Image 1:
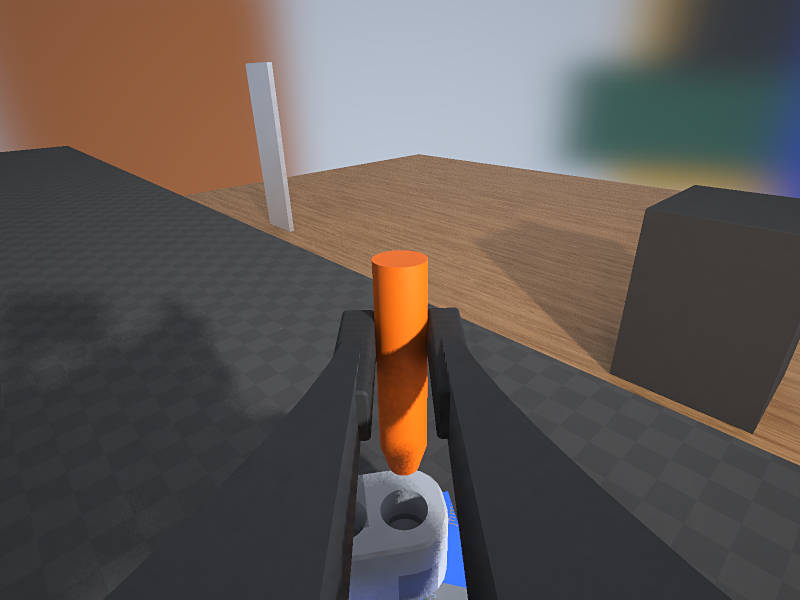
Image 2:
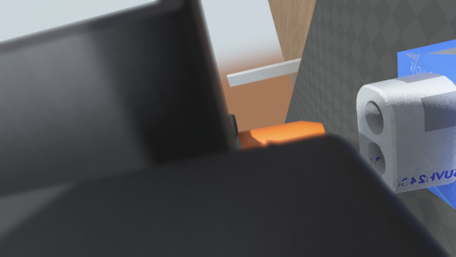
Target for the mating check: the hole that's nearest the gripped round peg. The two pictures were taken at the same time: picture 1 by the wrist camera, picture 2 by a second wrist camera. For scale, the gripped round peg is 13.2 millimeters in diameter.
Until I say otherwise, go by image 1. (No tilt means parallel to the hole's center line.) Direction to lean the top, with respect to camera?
Toward the camera.

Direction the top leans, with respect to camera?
Away from the camera.

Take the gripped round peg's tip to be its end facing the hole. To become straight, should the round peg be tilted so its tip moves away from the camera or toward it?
It should be tilted so its tip moves away from the camera.

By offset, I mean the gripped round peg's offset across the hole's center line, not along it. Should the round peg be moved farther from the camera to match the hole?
Yes
